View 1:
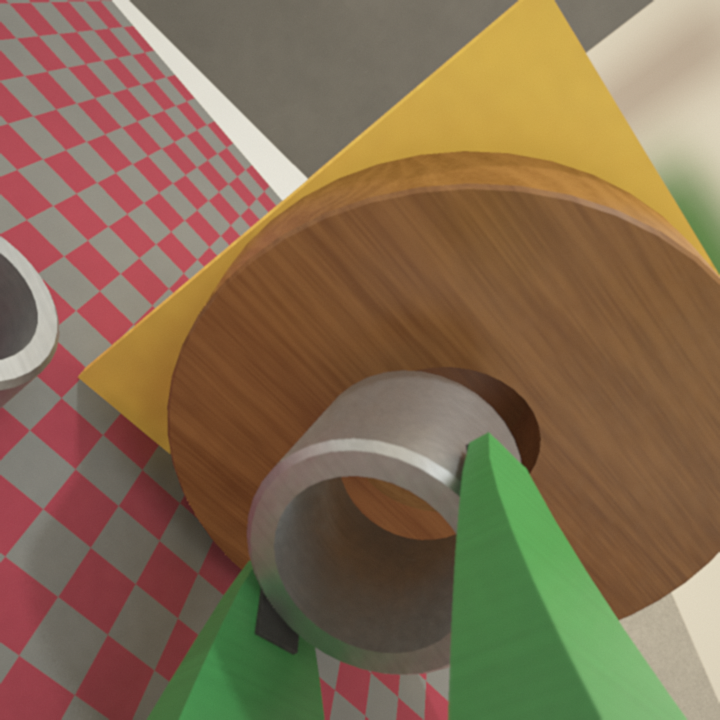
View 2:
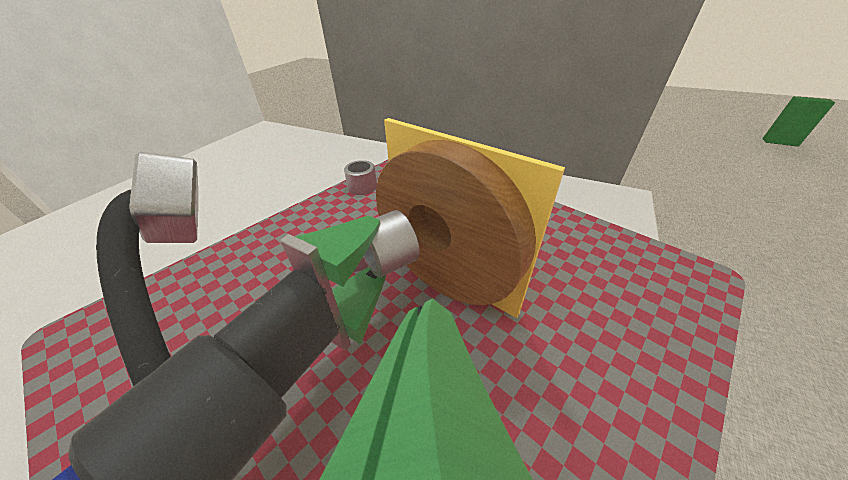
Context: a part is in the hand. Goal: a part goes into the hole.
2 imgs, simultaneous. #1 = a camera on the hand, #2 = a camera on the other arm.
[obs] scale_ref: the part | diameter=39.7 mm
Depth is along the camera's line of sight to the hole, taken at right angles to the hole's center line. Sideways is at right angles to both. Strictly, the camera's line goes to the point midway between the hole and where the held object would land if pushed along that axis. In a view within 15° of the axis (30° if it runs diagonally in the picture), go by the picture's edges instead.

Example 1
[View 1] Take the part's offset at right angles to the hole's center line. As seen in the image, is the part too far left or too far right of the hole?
Too far left
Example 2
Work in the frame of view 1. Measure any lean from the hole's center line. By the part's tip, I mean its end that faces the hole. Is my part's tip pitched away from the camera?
Yes.
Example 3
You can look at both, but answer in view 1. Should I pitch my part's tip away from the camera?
No.
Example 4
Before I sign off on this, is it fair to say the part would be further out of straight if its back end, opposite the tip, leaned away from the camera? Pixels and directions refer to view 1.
No
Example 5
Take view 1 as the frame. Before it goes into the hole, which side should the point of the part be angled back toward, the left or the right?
It should be angled back toward the left.
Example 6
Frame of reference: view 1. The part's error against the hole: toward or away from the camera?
Toward
